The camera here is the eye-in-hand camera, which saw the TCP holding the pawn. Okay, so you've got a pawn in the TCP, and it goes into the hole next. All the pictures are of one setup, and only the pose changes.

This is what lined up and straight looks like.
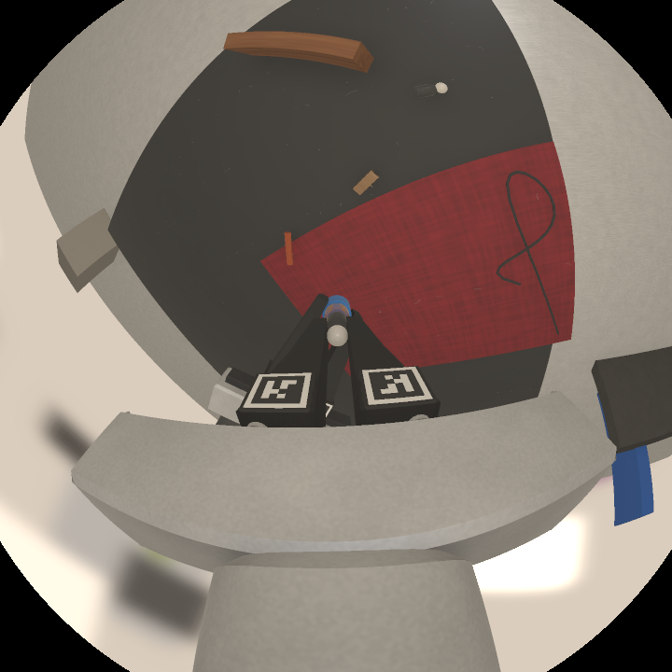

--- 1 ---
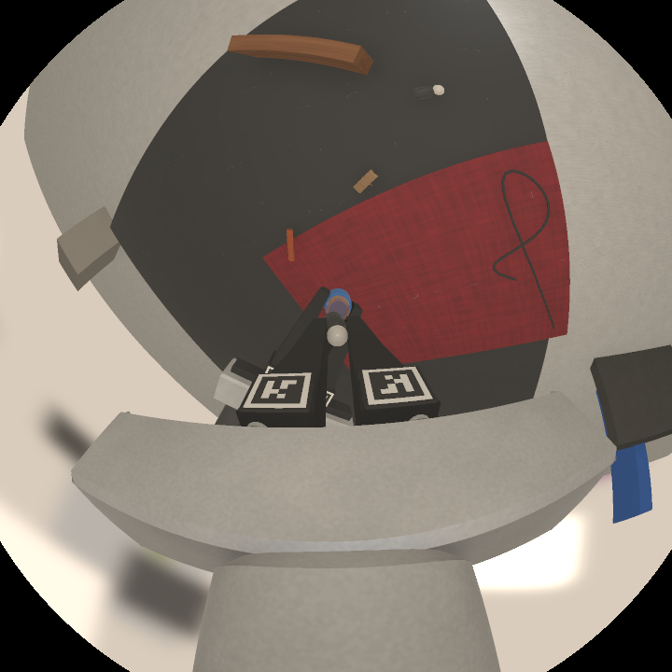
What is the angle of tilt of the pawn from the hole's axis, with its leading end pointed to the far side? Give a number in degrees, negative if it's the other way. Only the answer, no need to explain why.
-0.1
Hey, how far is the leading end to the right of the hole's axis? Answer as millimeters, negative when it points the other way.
-3.2
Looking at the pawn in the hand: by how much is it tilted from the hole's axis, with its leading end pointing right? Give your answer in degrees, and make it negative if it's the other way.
-5.9

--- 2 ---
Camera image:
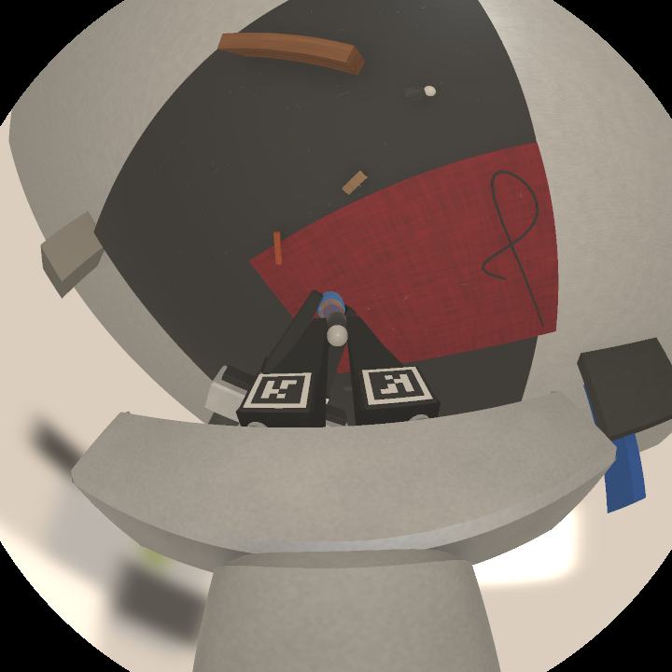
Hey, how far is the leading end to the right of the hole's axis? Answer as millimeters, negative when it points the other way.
+2.2
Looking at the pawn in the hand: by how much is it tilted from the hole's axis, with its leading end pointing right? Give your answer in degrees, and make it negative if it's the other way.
+3.7

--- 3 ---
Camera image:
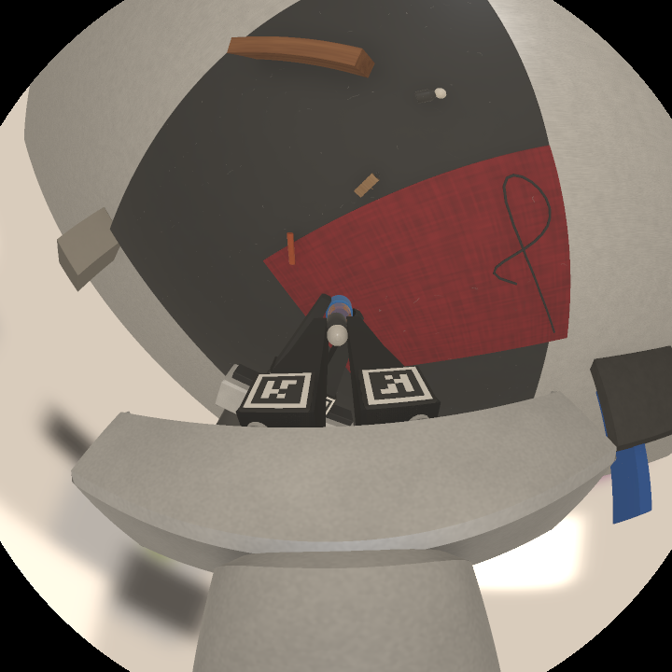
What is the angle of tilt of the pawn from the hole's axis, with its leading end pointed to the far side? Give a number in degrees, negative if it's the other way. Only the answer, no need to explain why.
+2.4
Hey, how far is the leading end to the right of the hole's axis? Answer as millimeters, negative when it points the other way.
-2.1
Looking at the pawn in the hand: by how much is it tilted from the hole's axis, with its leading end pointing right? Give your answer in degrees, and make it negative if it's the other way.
-1.3
